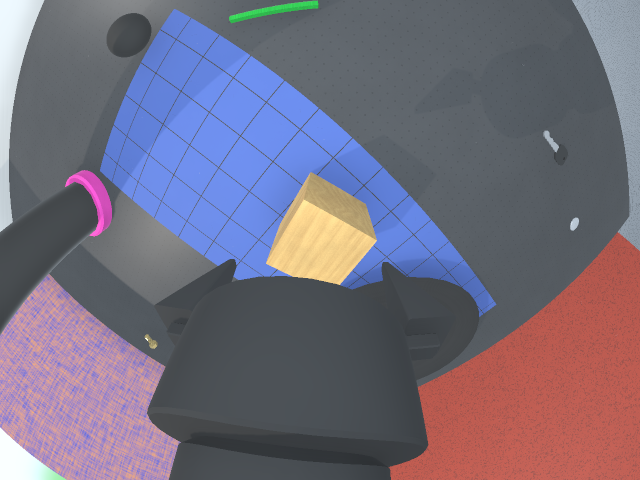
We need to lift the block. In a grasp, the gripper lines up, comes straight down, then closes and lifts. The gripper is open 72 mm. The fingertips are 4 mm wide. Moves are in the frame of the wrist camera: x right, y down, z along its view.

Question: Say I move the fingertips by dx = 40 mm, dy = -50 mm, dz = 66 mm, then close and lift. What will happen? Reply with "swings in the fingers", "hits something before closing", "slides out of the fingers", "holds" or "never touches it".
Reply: hits something before closing

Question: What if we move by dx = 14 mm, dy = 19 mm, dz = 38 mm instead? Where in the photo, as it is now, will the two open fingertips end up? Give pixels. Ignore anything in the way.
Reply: (276, 287) and (387, 289)

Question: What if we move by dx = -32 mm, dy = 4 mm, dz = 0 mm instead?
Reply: (182, 268) and (315, 273)

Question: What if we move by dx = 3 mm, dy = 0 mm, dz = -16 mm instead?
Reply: (231, 266) and (398, 269)

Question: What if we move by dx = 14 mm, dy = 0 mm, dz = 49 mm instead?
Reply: (278, 256) and (383, 258)

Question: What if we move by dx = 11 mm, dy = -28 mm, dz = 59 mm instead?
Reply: (276, 217) and (376, 218)

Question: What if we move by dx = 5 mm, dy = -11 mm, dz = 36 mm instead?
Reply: (261, 240) and (375, 241)

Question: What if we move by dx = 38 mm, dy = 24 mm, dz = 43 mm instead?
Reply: (313, 292) and (418, 292)

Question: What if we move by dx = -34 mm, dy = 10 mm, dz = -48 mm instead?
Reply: (119, 295) and (305, 317)
